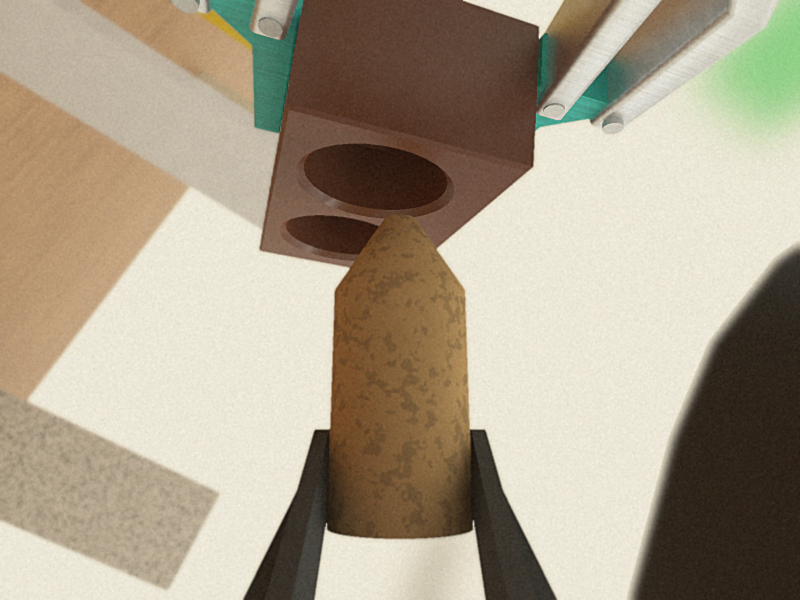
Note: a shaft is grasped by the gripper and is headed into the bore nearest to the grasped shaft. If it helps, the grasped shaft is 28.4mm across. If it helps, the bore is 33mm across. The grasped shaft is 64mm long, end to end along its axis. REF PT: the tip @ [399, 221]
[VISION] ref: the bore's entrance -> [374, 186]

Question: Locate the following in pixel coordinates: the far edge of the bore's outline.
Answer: [373, 214]
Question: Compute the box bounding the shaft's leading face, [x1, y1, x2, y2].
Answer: [383, 214, 416, 227]
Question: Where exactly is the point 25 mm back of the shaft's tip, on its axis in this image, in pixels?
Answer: [399, 329]
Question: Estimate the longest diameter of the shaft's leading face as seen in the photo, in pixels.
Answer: 32
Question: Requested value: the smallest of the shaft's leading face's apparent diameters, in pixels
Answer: 13
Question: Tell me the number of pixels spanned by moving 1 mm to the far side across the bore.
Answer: 2.0
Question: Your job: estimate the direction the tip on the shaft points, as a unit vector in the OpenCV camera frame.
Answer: [0.00, -0.96, 0.26]
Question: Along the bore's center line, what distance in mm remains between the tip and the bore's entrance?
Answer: 7.8 mm
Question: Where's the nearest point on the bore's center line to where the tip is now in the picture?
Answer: [371, 217]
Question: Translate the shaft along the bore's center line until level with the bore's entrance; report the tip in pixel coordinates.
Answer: [403, 189]
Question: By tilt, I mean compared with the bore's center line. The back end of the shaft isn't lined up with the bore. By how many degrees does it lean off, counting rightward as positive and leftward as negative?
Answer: +6°
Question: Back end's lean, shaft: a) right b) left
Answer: a
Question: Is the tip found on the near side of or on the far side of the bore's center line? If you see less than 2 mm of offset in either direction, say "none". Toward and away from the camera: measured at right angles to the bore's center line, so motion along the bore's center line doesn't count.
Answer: none
